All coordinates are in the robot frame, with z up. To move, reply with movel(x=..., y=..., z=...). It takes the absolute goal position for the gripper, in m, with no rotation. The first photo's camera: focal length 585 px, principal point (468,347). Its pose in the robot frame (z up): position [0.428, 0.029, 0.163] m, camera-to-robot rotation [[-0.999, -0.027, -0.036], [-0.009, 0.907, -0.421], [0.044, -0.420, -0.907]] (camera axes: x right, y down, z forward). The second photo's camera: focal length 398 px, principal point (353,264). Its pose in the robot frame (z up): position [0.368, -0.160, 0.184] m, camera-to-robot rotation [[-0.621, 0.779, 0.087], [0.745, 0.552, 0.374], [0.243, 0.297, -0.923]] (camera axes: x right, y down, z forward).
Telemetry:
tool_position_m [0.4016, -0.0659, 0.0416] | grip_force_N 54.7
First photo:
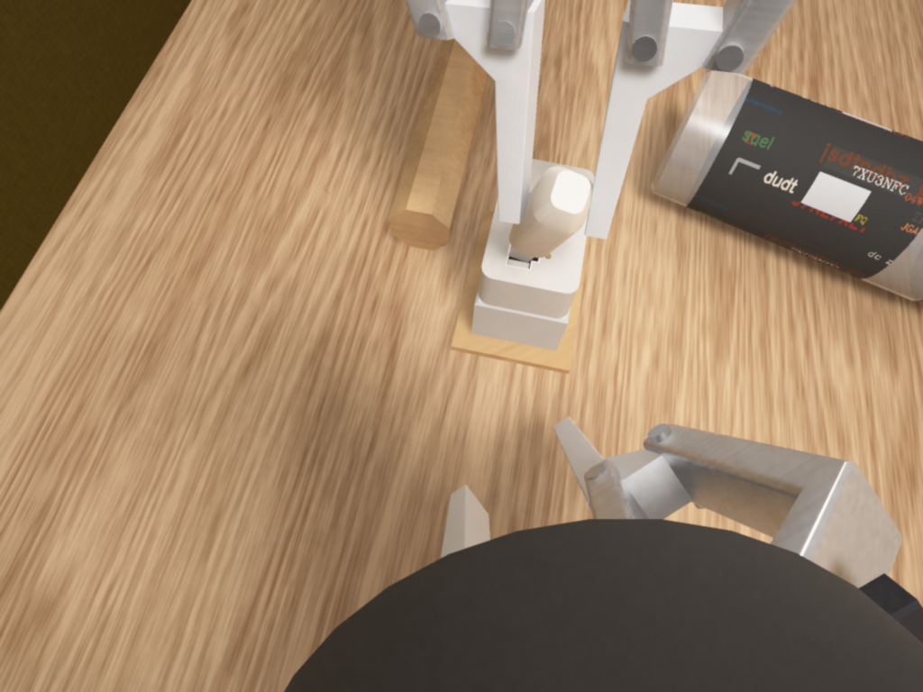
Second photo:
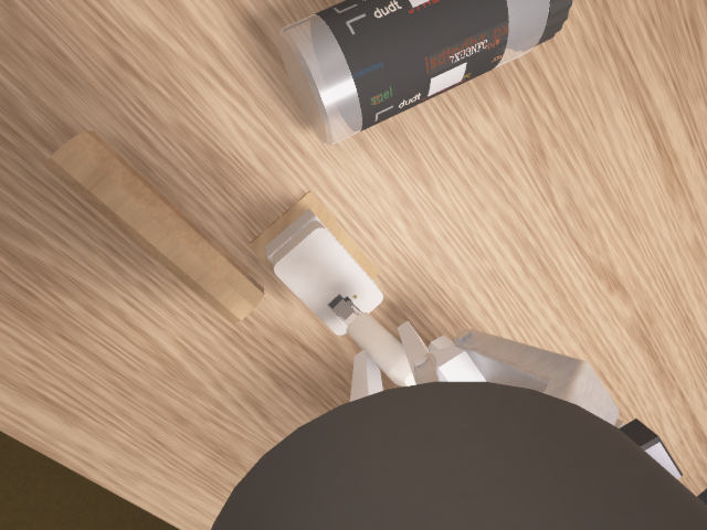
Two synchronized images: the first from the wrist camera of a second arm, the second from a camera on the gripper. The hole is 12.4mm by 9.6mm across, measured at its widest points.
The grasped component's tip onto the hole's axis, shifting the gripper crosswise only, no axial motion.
movel(x=0.4018, y=-0.0651, z=0.0416)
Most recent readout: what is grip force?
54.7 N
